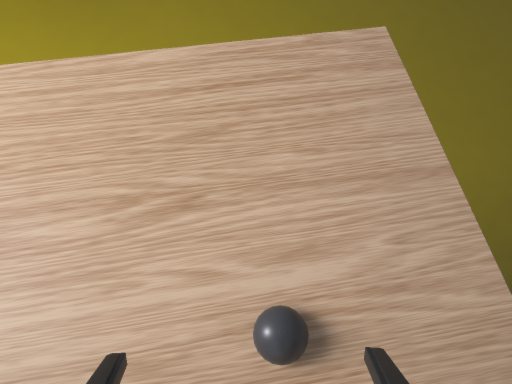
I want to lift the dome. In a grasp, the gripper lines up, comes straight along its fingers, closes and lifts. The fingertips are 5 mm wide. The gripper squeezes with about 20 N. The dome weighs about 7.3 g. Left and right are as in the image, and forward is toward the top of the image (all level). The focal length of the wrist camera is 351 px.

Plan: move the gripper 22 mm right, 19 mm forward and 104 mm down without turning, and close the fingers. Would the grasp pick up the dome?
No

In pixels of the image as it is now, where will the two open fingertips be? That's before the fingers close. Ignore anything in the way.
[219, 325] and [344, 322]

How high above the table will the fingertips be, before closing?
15 mm

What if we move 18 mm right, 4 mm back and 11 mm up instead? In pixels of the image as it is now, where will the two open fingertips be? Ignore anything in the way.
[176, 374] and [439, 368]
